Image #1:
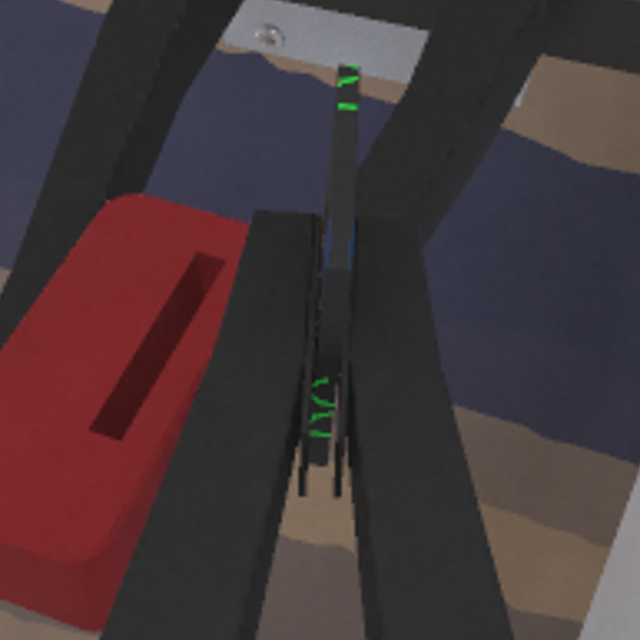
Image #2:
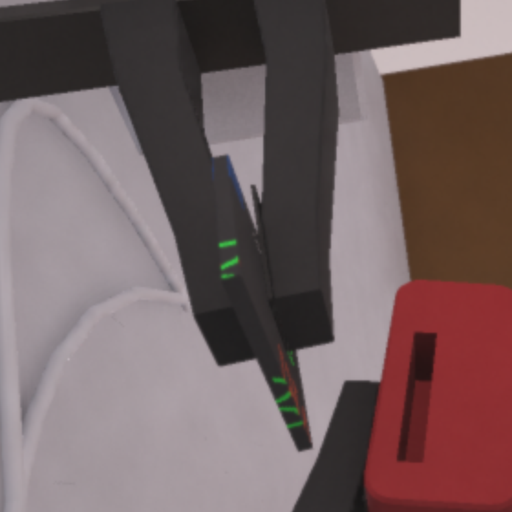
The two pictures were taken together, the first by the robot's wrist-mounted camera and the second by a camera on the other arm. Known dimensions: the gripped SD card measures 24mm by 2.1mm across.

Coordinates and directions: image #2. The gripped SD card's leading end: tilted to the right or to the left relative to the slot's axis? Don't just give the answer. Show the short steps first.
Leading end at (295, 387)
30 mm back along its center line: (230, 224)
If it were straight, that would be at (254, 224)
The difference has a component of 24.6 px to the left
At about 9.0 px/mm, that's 24.6 / 9.0 = 2.7 mm
Its rear end leans asin(2.7 / 30) = 5° that way, so its leading end points to the right
=> Right
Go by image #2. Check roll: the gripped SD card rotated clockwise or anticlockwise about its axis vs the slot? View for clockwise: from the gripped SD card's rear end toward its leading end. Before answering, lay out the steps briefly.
Across its leading end, its midline runs from (288, 389) to (302, 386)
Matched to the slot, that would run from (289, 387) to (302, 387)
So it's rolled about 19° anticlockwise
=> Anticlockwise
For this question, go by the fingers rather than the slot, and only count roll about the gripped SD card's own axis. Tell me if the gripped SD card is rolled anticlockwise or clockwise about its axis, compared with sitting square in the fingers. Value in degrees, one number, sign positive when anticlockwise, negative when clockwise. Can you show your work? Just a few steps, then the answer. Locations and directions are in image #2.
Across its leading end, its midline runs from (288, 389) to (302, 386)
Square in the fingers, that would run from (288, 389) to (302, 386)
So it's rolled about 0°
=> 0
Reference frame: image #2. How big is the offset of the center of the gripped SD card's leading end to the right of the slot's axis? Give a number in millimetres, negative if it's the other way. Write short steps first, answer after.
Leading end at (295, 387), slot at (418, 392)
Gap along the axis ≈ 1.6 mm
Pushed straight in, it lands at (297, 394)
Its miss has a component of 120.0 px to the left
Scale that way ≈ 6.59 px/mm
Offset = 120.0 / 6.59 = 18.2 mm
=> -18.2
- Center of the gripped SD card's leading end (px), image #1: (322, 365)
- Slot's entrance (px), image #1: (161, 340)
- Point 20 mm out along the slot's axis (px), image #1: (135, 217)
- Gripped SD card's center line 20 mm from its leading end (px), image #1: (335, 246)
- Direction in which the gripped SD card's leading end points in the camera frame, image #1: [-0.09, 0.65, 0.75]
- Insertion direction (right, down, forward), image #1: [0.00, 0.67, 0.74]
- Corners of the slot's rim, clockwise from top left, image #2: (414, 331), (437, 333), (423, 463), (396, 461)
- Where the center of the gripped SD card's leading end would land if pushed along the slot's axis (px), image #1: (323, 374)
